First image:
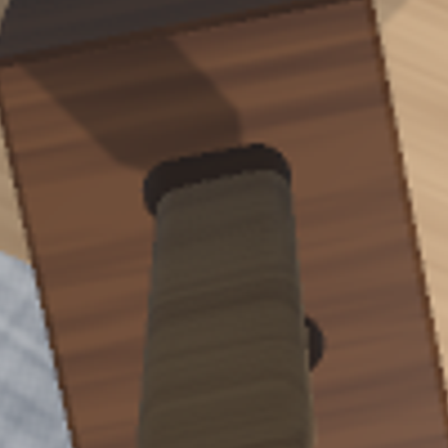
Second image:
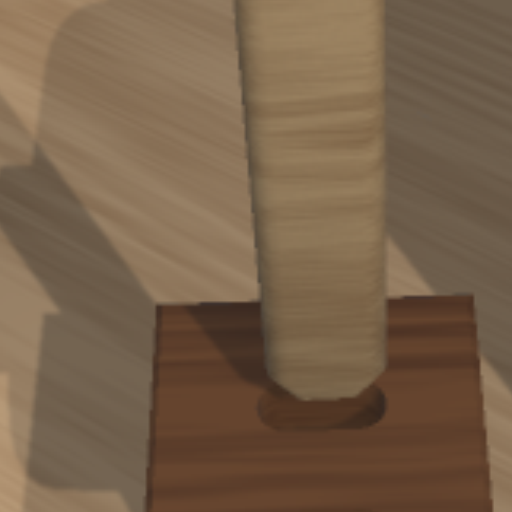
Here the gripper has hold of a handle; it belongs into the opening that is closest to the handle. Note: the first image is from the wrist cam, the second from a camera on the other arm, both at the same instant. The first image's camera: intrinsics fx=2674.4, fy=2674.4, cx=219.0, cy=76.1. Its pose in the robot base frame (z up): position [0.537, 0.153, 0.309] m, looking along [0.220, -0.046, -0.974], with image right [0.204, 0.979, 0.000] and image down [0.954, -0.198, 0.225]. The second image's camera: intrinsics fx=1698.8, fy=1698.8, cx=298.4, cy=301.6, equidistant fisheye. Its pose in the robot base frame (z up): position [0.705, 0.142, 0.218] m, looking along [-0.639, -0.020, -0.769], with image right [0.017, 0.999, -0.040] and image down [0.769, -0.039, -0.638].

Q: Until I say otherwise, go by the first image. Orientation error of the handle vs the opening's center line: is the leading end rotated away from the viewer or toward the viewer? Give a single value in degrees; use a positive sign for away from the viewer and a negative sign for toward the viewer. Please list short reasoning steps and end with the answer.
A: If it were straight, the handle would be seen about 16° from end-on
It's seen about 16° from end-on
Its rear end leans 16 - 16 = 0°
So: 0
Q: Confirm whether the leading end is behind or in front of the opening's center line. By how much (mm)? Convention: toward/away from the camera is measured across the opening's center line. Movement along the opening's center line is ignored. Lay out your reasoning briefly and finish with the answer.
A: The first image: leading end at [224, 193], opening at [216, 185]
The second image: leading end at [327, 387], opening at [321, 405]
Let g be the gap along the axis, d the offset away from the first image's camera, and s the offset to the right in the first image
s ≈ 0.7 mm
In the first image it looks 0.8 mm out along the axis: 0.26 g + 0.96 d - 0.01 s = 0.8
In the second image it looks 1.9 mm out along the axis: 0.59 g - 0.79 d - 0.17 s = 1.9
Solving: g = 3.3 mm, d = -0.1 mm
So: 0.1 mm in front
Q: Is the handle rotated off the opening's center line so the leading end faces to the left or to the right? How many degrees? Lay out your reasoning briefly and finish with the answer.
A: Leading end at [224, 193]
50 mm back along its center line: [225, 381]
If it were straight, that would be at [225, 381]
The difference has a component of 0.0 px to the right
At about 13.98 px/mm, that's 0.0 / 13.98 = 0.0 mm
Its rear end leans asin(0.0 / 50) = 0° that way
So: 0 degrees
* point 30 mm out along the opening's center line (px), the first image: [216, 284]
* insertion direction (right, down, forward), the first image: [0.00, -0.22, 0.97]
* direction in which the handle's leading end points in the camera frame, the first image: [0.00, -0.22, 0.97]
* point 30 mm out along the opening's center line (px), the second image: [311, 211]
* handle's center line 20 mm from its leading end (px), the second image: [321, 260]
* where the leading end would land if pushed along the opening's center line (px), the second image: [328, 405]
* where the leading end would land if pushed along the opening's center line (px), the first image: [224, 184]
